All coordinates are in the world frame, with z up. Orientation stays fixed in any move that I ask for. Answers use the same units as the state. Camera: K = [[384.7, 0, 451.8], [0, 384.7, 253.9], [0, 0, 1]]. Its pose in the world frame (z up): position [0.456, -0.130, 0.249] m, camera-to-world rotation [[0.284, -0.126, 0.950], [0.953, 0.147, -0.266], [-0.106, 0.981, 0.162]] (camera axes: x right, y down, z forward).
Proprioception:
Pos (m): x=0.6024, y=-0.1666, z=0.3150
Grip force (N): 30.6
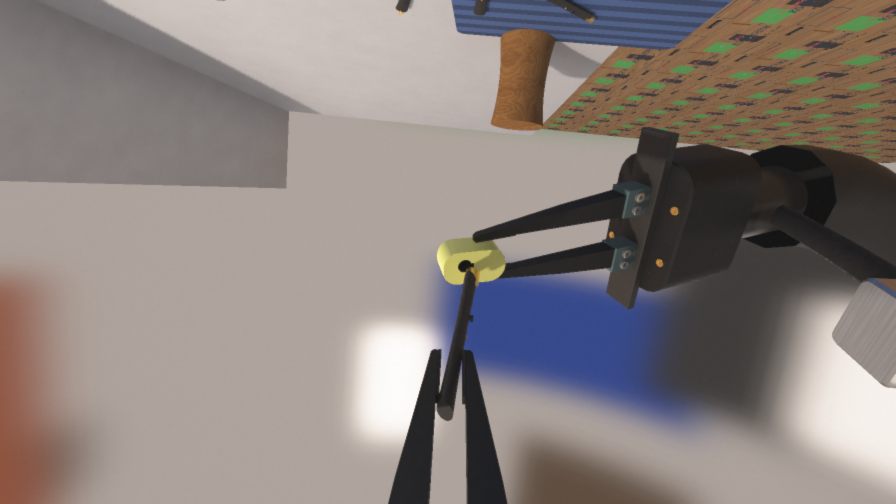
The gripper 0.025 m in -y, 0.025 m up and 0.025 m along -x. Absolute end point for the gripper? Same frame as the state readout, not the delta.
x=0.5774, y=-0.1916, z=0.3400
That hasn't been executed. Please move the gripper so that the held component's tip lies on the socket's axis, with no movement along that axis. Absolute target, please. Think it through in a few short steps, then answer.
Now at x=0.6024, y=-0.1666, z=0.3150
Move by x=-0.0026, y=-0.0030, z=-0.0020
x: 0.6024 - 0.0026 = 0.5998
y: -0.1666 - 0.0030 = -0.1696
z: 0.3150 - 0.0020 = 0.3130
Answer: x=0.5998, y=-0.1696, z=0.3130
